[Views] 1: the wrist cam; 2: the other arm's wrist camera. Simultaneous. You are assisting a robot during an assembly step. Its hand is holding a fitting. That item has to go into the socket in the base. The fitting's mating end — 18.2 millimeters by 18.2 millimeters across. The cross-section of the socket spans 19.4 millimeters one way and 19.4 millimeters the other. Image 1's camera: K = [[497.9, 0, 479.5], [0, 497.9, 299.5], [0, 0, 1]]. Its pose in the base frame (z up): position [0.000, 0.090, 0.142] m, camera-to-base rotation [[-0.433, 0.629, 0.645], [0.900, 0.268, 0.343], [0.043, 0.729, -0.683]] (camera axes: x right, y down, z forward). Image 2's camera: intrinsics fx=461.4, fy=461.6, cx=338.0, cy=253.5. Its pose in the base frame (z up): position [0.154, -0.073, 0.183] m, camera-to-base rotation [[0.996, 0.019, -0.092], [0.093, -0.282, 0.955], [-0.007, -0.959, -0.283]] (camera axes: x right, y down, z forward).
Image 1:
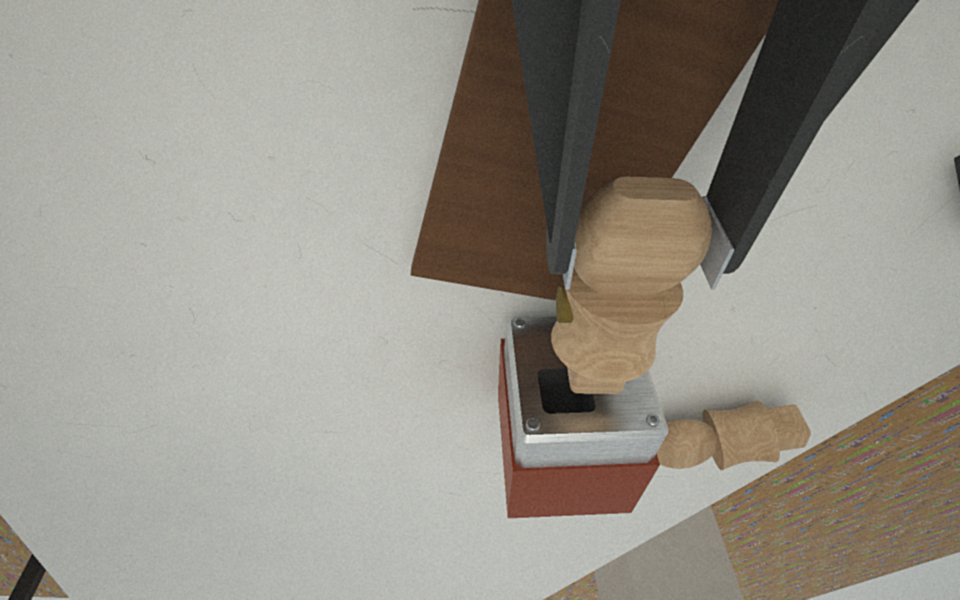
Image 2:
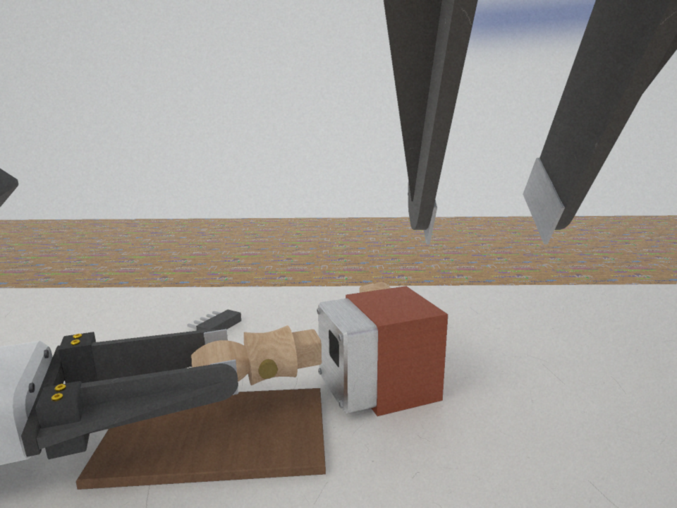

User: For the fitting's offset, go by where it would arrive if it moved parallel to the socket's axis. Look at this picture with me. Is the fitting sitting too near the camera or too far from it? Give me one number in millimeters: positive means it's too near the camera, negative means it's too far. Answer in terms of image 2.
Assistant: -9 mm
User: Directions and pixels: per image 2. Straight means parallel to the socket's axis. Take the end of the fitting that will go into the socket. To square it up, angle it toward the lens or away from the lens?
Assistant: Away from the lens
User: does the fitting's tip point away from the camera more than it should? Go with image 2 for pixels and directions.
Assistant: no
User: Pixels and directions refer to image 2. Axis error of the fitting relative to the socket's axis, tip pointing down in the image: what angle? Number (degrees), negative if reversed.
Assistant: 0
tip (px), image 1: (592, 373)
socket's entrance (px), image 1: (565, 389)
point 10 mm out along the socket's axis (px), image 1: (569, 374)
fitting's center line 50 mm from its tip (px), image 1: (627, 271)
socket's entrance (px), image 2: (333, 348)
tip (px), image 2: (317, 346)
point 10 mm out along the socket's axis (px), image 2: (318, 350)
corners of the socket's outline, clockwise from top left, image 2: (328, 328), (339, 340), (339, 369), (329, 354)
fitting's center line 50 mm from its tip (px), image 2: (239, 359)
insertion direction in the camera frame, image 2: [0.94, -0.10, 0.33]
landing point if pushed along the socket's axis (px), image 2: (329, 344)
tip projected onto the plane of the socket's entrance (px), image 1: (589, 385)
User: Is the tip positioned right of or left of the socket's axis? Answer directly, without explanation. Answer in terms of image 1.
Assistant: right
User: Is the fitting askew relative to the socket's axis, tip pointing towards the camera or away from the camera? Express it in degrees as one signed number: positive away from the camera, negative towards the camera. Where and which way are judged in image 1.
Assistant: -1
